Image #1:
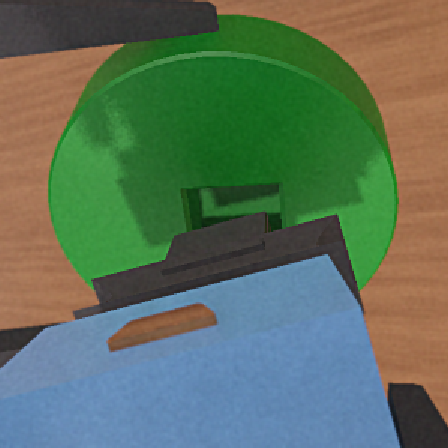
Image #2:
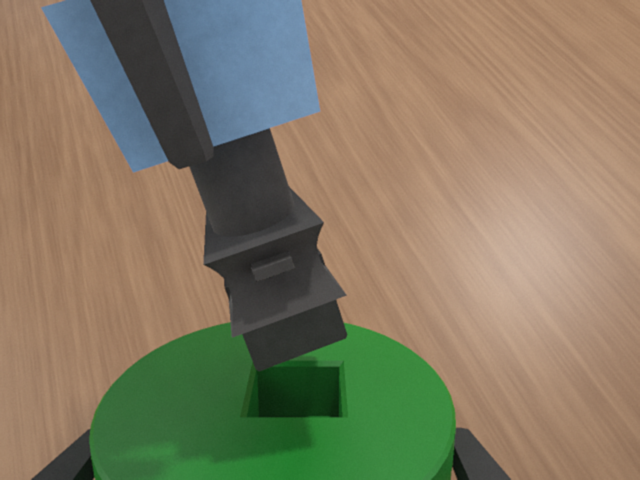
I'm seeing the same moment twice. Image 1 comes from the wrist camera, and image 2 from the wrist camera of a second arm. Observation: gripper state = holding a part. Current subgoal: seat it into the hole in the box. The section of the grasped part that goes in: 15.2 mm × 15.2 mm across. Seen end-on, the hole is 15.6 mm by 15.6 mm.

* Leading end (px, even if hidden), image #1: [233, 264]
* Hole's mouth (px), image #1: [236, 227]
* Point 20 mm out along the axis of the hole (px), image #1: [229, 308]
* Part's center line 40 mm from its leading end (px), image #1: [210, 404]
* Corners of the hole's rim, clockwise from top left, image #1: [185, 192], [278, 186], [284, 260], [196, 265]
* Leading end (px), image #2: [296, 336]
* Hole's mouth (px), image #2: [296, 386]
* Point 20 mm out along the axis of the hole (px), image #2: [294, 280]
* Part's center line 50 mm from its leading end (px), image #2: [189, 34]
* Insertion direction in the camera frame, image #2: [0.00, 0.95, 0.31]
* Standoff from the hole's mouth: 0.0098 m
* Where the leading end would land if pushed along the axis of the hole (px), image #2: [296, 386]
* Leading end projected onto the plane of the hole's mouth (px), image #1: [236, 227]
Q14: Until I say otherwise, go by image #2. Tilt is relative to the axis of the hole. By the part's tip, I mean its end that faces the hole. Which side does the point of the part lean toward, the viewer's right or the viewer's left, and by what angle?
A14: The viewer's right, 17°
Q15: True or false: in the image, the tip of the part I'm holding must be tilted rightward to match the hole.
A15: False
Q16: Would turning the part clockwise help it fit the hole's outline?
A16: Yes.
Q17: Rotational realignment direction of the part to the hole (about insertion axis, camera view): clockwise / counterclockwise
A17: clockwise
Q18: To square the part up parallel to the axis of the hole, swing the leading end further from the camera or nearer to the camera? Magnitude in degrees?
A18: Further, 2 degrees
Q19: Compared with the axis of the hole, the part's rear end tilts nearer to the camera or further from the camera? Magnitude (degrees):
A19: Further, 2 degrees
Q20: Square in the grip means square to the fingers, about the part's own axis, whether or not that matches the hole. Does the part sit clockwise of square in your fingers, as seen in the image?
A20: No
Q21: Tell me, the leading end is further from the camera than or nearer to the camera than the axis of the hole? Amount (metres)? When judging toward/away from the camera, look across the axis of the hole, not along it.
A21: 0.0000 m
